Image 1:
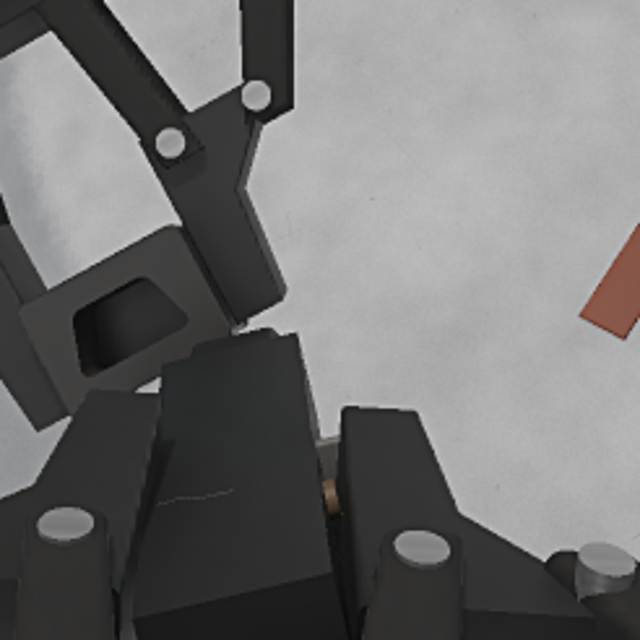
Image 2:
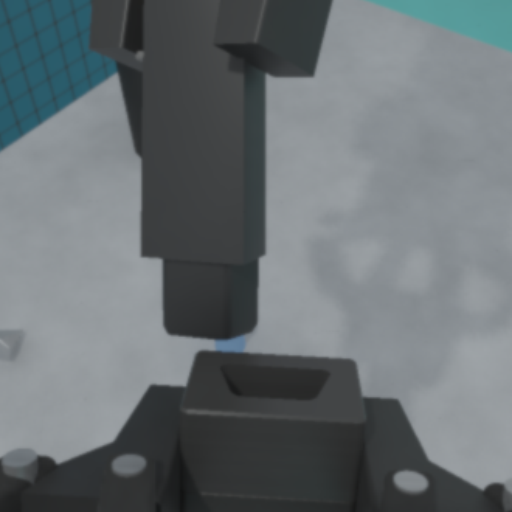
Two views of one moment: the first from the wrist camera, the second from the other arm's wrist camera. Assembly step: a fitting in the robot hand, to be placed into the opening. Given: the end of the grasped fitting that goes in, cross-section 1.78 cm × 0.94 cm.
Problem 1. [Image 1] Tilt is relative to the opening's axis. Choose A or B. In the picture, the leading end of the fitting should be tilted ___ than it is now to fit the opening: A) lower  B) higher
A
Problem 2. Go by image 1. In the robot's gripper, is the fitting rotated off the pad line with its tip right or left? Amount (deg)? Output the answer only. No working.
Left, 2 degrees
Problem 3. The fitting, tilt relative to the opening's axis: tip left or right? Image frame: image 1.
Left
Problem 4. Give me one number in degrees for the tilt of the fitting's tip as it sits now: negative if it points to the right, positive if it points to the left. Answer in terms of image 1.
+7°
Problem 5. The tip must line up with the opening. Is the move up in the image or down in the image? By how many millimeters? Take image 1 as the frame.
Up, 5.6 mm
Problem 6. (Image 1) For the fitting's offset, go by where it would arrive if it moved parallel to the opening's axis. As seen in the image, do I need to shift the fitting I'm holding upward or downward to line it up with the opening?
upward
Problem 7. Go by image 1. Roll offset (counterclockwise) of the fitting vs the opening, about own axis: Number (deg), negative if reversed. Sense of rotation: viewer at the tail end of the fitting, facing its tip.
-15
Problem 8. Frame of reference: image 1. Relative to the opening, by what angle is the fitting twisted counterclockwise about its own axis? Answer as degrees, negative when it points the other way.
-15
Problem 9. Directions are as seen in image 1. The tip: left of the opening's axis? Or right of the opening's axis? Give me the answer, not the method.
Right
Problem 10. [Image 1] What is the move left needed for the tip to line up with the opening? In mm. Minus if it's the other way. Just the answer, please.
+18.0
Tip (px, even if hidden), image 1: x=239, y=362
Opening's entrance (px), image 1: x=122, y=322
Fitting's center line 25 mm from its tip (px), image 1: x=240, y=416
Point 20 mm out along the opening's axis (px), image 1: x=90, y=334
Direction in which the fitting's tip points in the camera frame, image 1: [-0.02, -0.16, 0.99]
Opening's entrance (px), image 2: x=274, y=381
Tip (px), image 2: x=204, y=332
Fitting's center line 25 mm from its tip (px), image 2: x=205, y=193
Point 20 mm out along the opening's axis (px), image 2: x=281, y=267
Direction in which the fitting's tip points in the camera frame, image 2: [-0.02, 0.98, 0.18]
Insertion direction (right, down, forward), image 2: [-0.05, 0.93, 0.38]
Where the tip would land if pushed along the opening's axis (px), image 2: x=204, y=339
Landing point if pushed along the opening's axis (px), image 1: x=240, y=360
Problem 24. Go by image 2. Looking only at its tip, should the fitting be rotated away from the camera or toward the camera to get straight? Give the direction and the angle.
Away from the camera, 12°
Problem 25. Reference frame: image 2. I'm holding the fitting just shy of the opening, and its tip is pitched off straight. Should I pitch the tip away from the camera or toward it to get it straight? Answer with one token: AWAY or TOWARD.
AWAY
